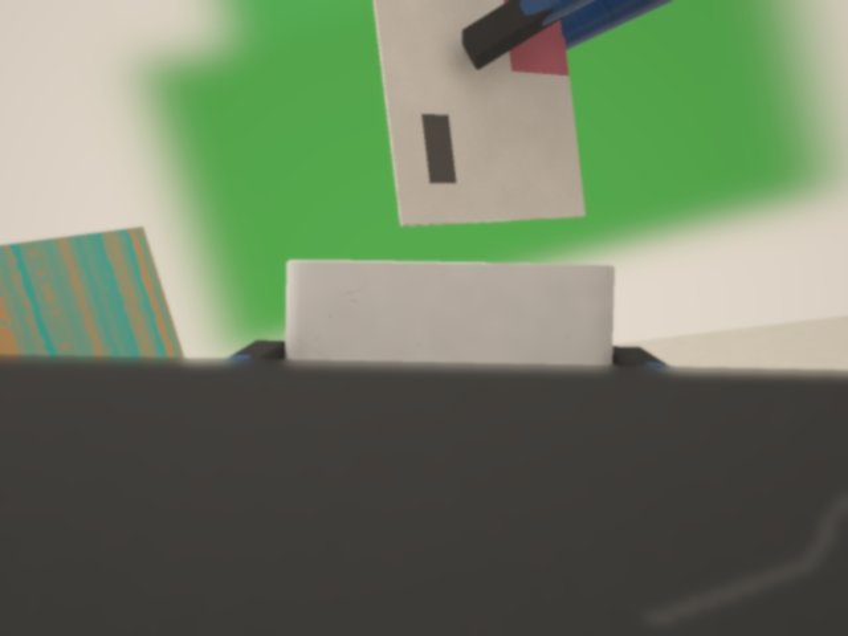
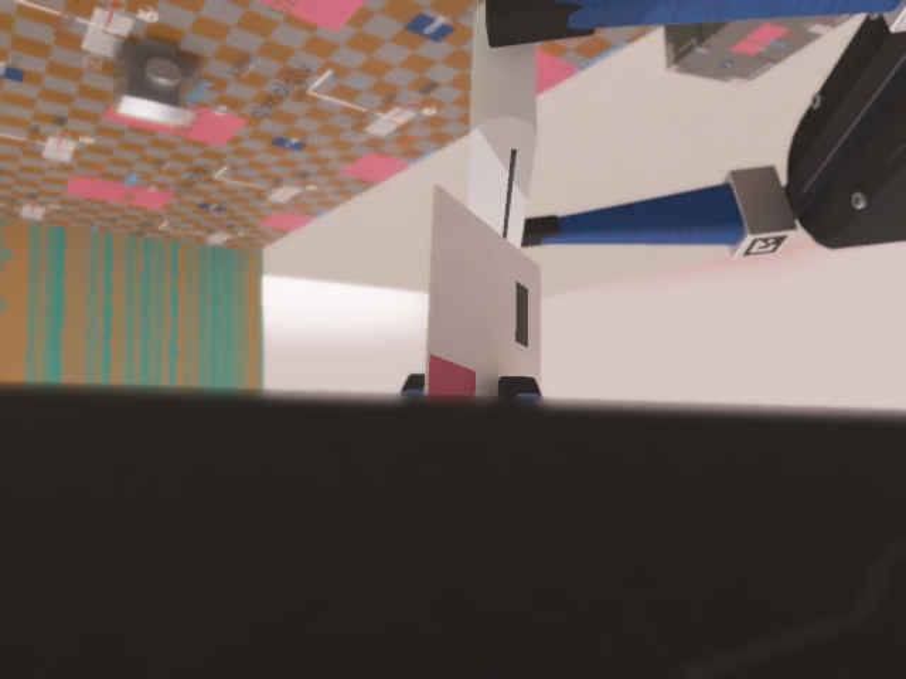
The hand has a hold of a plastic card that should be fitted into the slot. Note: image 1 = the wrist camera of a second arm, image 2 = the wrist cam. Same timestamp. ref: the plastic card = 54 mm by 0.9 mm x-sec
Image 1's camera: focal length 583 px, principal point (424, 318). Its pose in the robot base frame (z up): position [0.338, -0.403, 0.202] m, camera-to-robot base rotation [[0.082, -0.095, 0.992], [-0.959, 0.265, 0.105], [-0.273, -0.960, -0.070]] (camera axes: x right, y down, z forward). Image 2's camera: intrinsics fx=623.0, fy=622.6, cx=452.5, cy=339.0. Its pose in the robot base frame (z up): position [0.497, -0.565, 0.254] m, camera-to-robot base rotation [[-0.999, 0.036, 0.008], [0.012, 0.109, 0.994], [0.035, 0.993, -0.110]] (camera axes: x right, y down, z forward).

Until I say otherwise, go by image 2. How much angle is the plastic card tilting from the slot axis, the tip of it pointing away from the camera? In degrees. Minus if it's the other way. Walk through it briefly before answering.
If it were straight, the plastic card would be seen about 57° from end-on
It's seen about 65° from end-on
Its tail end leans 65 - 57 = 8° further from the camera, so its tip points nearer to the camera
Final answer: -8
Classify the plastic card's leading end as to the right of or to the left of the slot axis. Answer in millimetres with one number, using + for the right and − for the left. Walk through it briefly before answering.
Tip at (494, 231), slot at (506, 216)
Gap along the axis ≈ 11.0 mm
Pushed straight in, it lands at (495, 194)
Its miss has a component of 11.7 px to the left
Scale that way ≈ 3.79 px/mm
Offset = 11.7 / 3.79 = 3.1 mm
Final answer: -3.1
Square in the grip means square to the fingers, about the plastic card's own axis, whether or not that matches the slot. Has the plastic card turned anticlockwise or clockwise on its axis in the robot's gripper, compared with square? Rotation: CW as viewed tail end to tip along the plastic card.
anticlockwise
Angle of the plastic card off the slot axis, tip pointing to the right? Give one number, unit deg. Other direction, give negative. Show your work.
Tip at (494, 231)
30 mm back along its center line: (492, 346)
If it were straight, that would be at (492, 341)
The difference has a component of 0.3 px to the left
At about 4.26 px/mm, that's 0.3 / 4.26 = 0.1 mm
Its tail end leans asin(0.1 / 30) = 0° that way
Final answer: 0
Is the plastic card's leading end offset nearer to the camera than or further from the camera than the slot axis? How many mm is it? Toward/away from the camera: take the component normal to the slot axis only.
9.8 mm nearer
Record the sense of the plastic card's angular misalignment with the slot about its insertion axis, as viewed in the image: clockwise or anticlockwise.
anticlockwise
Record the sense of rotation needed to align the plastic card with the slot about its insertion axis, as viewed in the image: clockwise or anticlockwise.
clockwise
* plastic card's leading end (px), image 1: (500, 221)
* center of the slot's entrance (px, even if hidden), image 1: (460, 263)
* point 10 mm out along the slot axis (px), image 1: (460, 222)
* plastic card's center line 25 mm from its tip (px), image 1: (488, 121)
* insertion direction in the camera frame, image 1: [-0.02, 1.00, 0.02]
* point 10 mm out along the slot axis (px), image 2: (506, 248)
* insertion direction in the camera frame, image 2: [0.04, -0.92, 0.39]
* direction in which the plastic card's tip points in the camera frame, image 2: [0.04, -0.97, 0.26]
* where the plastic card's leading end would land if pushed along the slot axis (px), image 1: (499, 265)
